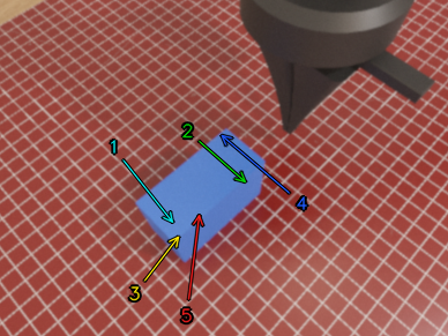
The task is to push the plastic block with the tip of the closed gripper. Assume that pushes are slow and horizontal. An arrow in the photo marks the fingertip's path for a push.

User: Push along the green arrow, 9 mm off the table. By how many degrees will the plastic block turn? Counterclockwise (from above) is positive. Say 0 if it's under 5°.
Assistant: -41
